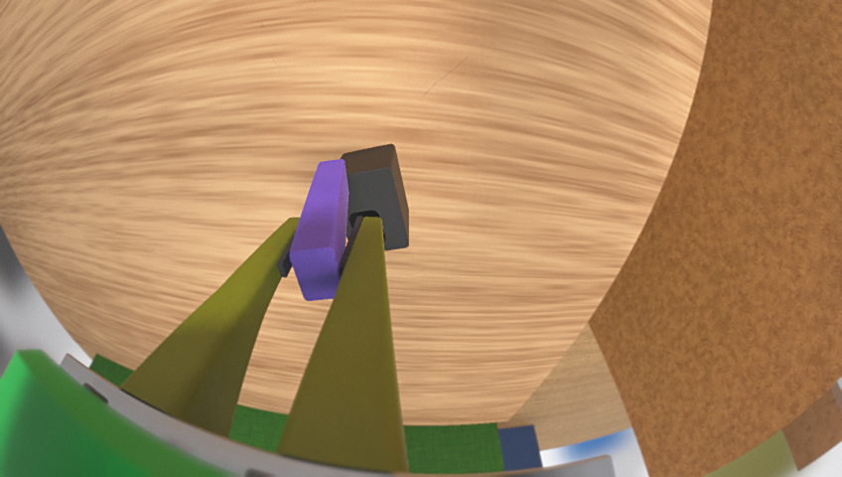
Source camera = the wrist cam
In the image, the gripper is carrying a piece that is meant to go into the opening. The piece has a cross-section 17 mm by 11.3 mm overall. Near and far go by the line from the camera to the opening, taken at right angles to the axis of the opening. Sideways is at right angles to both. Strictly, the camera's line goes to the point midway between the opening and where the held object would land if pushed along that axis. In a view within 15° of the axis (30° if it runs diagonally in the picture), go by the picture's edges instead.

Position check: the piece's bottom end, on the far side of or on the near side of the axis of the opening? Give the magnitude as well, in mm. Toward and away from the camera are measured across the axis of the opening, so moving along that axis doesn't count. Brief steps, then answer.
Tip at (333, 178), opening at (367, 228)
Gap along the axis ≈ 21.2 mm
Pushed straight in, it lands at (343, 160)
Its miss has a component of 57.9 px to the near side
Scale that way ≈ 1.69 px/mm
Offset = 57.9 / 1.69 = 34.3 mm
Answer: near side, 34.3 mm

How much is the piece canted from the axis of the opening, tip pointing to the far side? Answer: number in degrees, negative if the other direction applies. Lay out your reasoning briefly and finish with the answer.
Tip at (333, 178)
50 mm back along its center line: (321, 246)
If it were straight, that would be at (299, 251)
The difference has a component of 10.1 px to the near side
At about 2.61 px/mm, that's 10.1 / 2.61 = 3.9 mm
Its back end leans asin(3.9 / 50) = 4° that way, so its tip points to the far side
Answer: 4

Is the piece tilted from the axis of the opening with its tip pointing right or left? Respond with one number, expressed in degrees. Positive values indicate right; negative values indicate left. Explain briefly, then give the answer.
Tip at (333, 178)
50 mm back along its center line: (321, 246)
If it were straight, that would be at (299, 251)
The difference has a component of 21.1 px right
At about 3.38 px/mm, that's 21.1 / 3.38 = 6.2 mm
Its back end leans asin(6.2 / 50) = 7° that way, so its tip points left
Answer: -7

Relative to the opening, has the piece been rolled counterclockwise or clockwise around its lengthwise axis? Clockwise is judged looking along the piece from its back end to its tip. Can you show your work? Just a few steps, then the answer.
Across its tip, its midline runs from (321, 180) to (346, 177)
Matched to the opening, that would run from (321, 182) to (346, 175)
So it's rolled about 9° clockwise
Answer: clockwise
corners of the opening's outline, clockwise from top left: (347, 214), (377, 208), (387, 242), (358, 247)
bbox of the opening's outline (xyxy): [347, 208, 387, 247]
